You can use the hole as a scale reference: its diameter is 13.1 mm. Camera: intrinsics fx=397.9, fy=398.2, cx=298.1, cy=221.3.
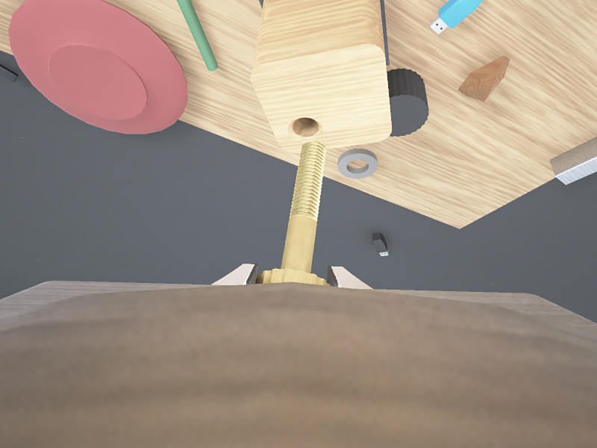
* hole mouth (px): (305,130)
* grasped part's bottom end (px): (313,148)
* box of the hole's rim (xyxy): [292, 120, 318, 139]
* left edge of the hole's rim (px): (291,129)
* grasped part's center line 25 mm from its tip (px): (307,190)
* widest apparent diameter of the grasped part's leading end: 24 px
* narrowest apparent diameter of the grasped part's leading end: 17 px
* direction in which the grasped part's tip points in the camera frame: [0.13, -0.84, 0.52]
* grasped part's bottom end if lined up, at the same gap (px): (304,147)

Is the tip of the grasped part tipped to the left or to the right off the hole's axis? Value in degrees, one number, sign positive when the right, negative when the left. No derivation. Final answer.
+5

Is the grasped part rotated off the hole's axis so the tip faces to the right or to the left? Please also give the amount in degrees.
5 deg right

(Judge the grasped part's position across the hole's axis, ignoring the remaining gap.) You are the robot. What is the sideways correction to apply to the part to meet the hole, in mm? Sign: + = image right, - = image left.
-5 mm
